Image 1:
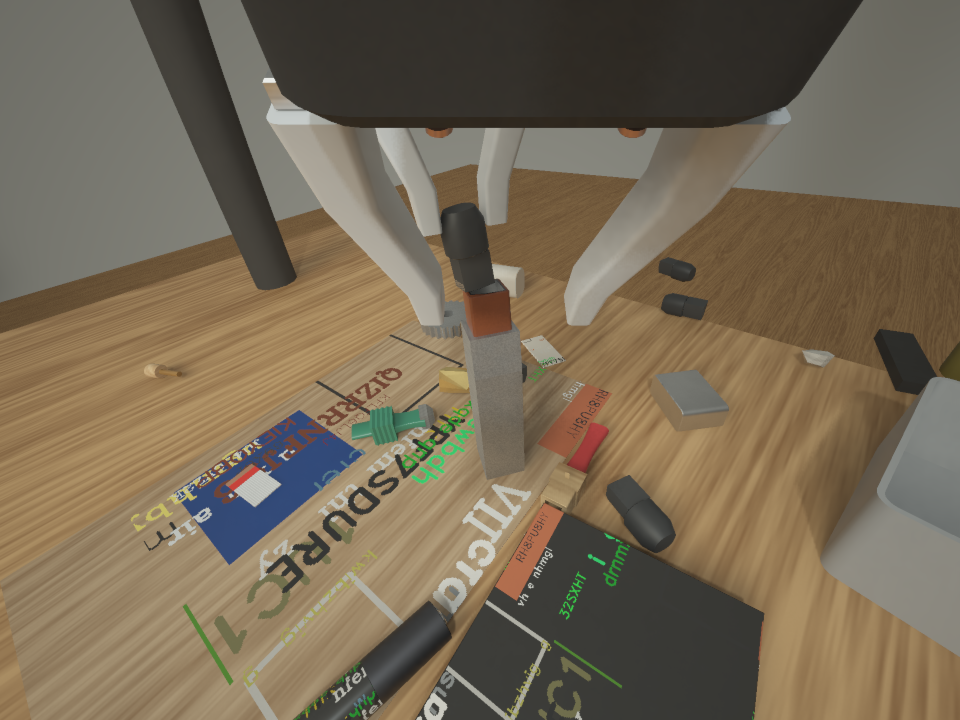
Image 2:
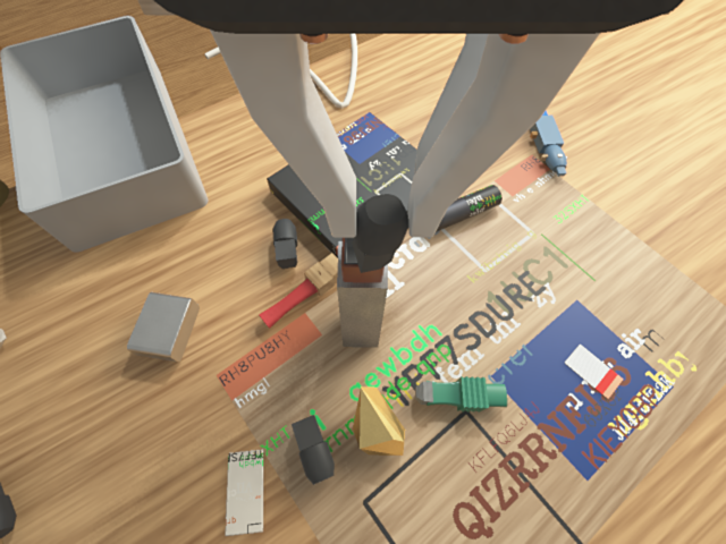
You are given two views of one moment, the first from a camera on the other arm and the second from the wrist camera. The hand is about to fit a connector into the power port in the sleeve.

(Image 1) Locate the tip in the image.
(474, 283)
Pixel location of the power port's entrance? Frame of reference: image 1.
(484, 287)
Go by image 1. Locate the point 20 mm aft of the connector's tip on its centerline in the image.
(465, 244)
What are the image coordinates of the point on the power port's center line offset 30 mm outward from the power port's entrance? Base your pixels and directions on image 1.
(477, 223)
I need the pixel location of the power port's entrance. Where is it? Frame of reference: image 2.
(363, 247)
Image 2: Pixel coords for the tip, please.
(372, 255)
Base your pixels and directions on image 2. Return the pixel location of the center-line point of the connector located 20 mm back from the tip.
(378, 232)
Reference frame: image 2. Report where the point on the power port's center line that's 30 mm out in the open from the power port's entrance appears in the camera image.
(364, 214)
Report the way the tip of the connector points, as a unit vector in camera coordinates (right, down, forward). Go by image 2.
[-0.10, 0.42, 0.90]
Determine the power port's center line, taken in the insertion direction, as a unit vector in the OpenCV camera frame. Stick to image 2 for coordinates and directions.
[0.00, 0.36, 0.93]
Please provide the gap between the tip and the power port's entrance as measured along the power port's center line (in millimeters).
1.2
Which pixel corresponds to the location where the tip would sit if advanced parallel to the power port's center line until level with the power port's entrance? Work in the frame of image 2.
(372, 256)
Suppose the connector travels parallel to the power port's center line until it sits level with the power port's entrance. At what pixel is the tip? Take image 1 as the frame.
(474, 286)
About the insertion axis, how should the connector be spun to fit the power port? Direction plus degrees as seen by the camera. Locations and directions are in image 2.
CW 15.6°
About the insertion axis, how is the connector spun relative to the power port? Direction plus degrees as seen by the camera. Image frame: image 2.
CCW 15.6°
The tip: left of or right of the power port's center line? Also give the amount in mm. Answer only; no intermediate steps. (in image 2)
4.3 mm right
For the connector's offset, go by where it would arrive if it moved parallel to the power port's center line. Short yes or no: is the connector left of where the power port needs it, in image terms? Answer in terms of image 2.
No
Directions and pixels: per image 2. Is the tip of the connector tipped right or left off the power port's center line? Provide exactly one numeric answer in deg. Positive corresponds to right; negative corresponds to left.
-5.3
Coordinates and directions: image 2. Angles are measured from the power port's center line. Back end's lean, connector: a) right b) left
a
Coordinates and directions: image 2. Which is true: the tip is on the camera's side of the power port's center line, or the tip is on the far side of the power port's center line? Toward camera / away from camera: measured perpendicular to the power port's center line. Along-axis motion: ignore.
camera's side
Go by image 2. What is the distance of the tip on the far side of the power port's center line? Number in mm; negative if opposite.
-4.2
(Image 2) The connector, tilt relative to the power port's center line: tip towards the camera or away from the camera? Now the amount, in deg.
4.5° towards
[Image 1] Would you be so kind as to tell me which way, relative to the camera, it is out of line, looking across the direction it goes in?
Away from the camera
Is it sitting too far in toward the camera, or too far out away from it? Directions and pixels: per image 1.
Too far out away from it
